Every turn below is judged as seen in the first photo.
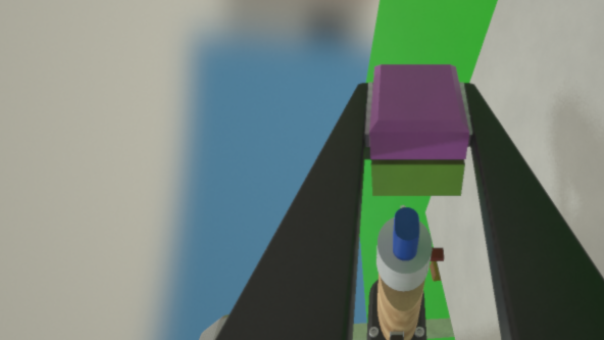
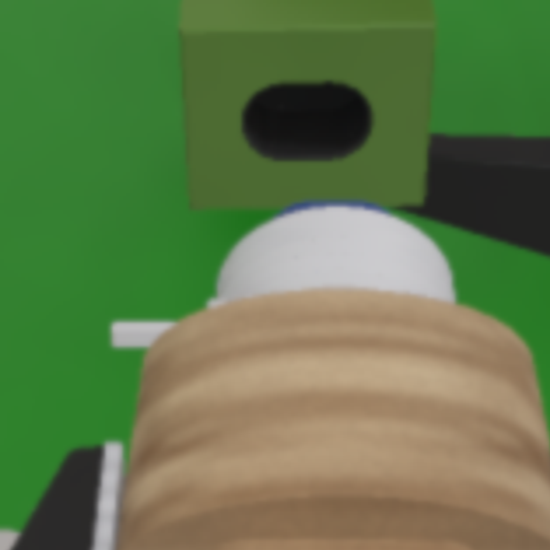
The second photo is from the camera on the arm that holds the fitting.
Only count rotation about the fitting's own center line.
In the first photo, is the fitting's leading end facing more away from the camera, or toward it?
Toward

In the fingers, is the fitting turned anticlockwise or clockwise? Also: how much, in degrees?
0.0°
